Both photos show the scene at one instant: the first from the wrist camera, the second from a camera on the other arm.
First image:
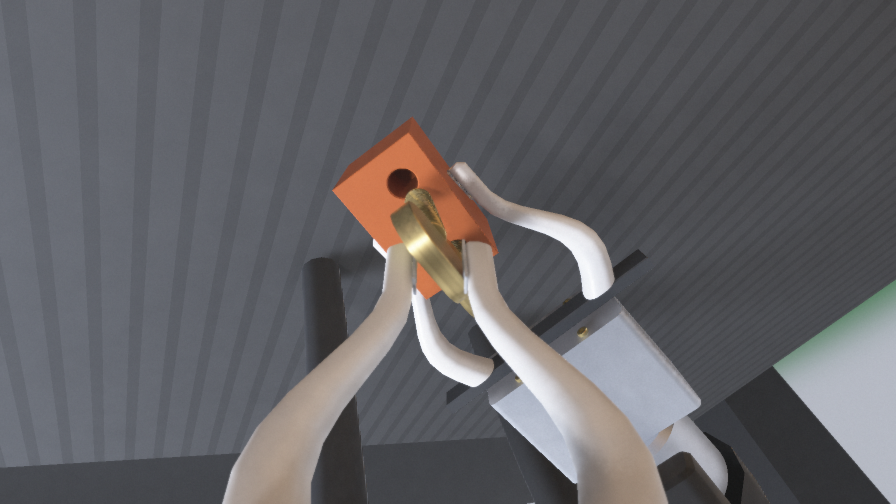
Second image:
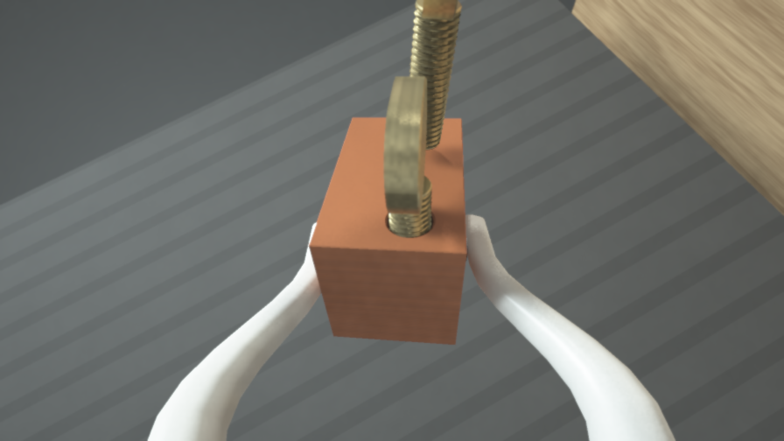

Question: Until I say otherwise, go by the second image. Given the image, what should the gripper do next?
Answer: Swing the gripped workpiece's back end 5° to the left and 4° further from the camera, pivoting on its tip. Shift the gripped workpiece 1.1 mm to the left and 7.4 mm further from the camera. Then guide it straight in.
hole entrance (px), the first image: (402, 183)
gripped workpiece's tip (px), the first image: (418, 201)
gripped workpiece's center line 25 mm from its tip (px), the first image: (426, 226)
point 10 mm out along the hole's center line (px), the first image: (401, 191)
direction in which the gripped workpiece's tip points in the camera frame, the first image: [-0.16, -0.42, 0.90]
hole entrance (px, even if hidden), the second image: (418, 140)
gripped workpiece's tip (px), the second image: (422, 140)
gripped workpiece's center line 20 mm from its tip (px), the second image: (430, 70)
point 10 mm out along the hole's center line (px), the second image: (418, 108)
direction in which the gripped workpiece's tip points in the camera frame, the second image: [-0.04, 0.66, 0.75]
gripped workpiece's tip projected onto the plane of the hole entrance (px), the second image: (422, 154)
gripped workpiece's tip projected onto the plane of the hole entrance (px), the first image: (418, 197)

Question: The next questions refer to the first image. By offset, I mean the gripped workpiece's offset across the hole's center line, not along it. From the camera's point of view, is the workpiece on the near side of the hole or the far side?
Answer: The far side.

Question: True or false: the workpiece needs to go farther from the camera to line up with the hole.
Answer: False
